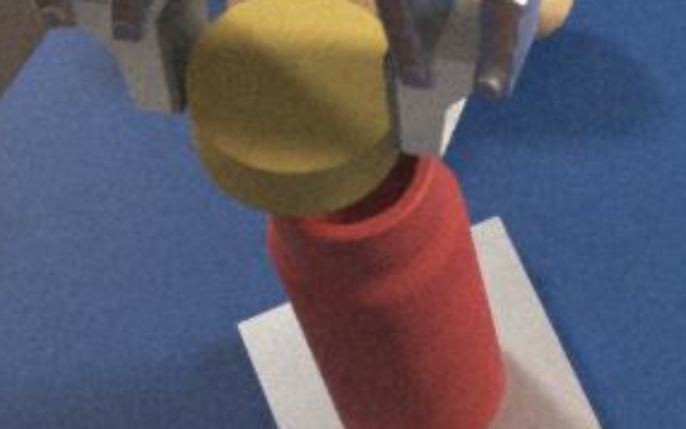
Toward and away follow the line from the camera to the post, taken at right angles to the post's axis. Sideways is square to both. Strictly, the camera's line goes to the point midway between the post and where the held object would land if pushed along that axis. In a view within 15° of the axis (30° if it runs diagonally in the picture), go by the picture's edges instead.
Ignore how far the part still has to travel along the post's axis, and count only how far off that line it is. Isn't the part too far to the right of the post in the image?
No
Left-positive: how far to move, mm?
-7 mm
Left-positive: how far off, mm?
7 mm
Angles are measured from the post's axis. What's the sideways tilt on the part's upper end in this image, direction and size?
Right, 8°
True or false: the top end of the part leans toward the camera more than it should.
True
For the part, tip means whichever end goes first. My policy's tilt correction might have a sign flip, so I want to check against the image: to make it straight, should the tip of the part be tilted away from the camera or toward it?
The tip should be tilted toward the camera.
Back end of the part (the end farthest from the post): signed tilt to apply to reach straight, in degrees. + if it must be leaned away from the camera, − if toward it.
4°
